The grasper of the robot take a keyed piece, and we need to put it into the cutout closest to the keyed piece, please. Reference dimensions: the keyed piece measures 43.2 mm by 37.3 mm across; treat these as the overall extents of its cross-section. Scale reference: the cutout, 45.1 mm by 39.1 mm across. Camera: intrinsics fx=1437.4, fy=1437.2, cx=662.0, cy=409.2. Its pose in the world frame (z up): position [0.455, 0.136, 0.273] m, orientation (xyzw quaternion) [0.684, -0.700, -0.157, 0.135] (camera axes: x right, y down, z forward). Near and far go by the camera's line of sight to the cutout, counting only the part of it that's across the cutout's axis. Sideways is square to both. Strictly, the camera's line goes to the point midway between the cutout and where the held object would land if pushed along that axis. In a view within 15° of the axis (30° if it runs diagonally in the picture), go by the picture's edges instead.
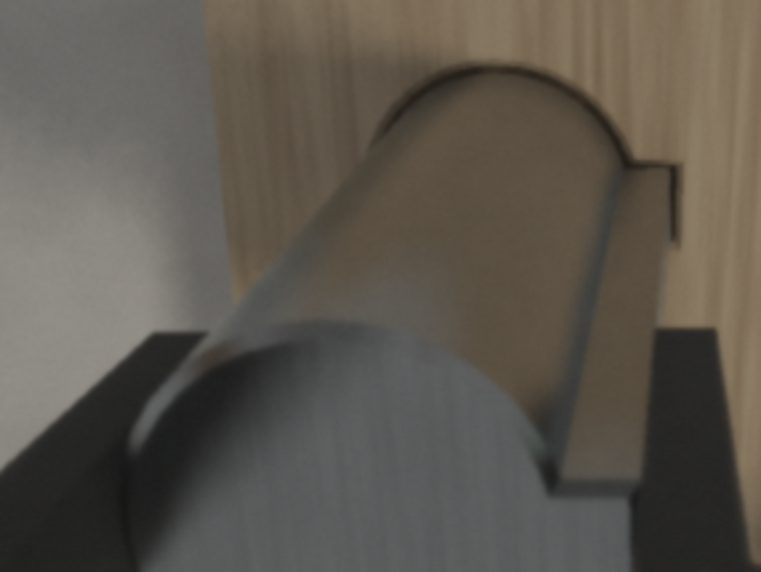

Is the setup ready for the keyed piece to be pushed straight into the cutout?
Not yet. Roll the keyed piece 2.4 degrees clockwise, as seen from its rear end. Then push it straight in.

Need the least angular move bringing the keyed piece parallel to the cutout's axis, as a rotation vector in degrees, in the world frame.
[0, 0, 0]

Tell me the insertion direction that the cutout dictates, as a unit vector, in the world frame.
[0.00, 0.00, -1.00]

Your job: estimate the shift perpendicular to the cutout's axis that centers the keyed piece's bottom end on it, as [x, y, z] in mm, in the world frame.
[-0.1, 0.1, 0.0]

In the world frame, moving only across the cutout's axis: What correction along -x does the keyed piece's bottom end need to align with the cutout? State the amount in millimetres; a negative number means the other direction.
0.1
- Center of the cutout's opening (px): (501, 201)
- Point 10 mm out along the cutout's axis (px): (492, 220)
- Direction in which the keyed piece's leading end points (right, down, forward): [0.03, -0.40, 0.91]
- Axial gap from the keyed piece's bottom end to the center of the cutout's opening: 0.1 mm
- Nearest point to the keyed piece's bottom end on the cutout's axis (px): (501, 201)
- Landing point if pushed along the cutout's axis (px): (502, 200)
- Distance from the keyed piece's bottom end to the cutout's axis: 0.2 mm
